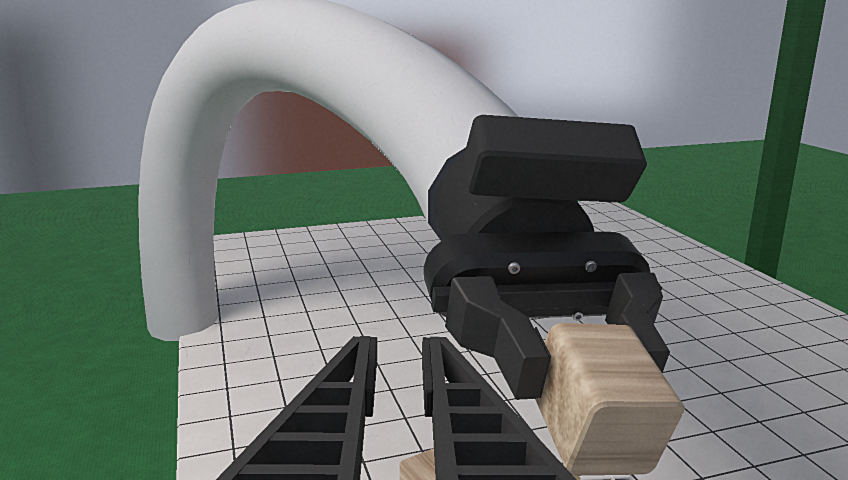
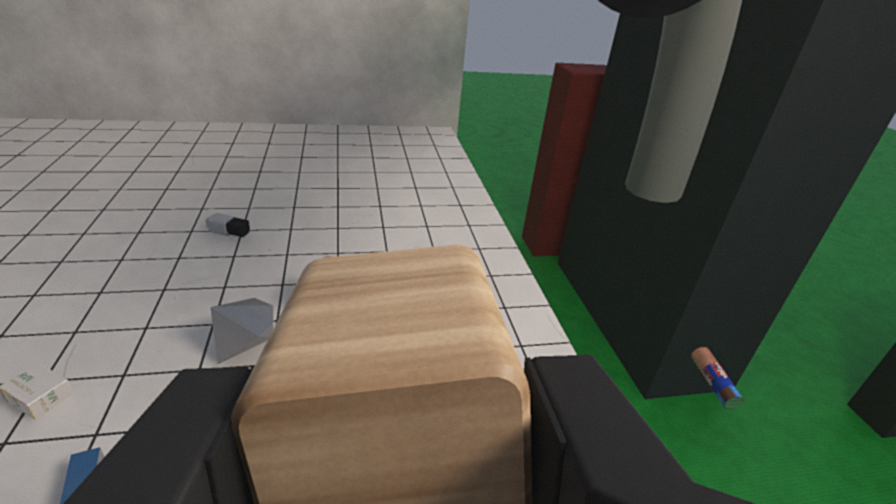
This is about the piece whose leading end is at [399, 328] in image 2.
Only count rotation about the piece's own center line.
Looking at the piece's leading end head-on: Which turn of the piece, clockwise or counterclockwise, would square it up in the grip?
Counterclockwise
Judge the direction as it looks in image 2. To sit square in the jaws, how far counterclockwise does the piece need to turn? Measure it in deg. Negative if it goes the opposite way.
-5
